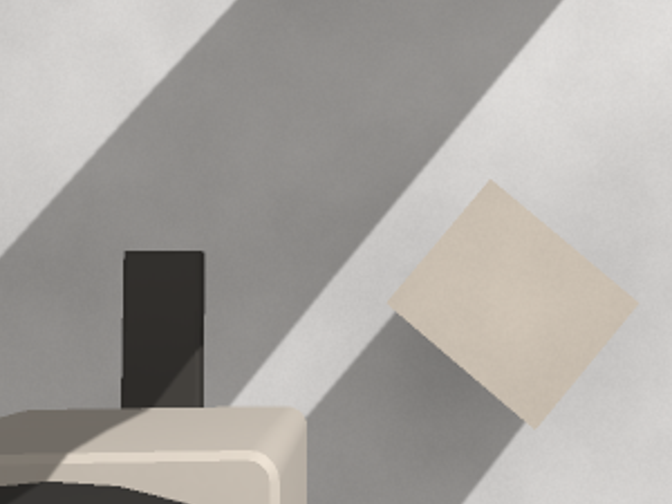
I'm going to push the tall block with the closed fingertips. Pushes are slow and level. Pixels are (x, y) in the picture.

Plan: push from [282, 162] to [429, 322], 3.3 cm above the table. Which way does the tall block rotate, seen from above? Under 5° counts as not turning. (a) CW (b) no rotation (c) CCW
c
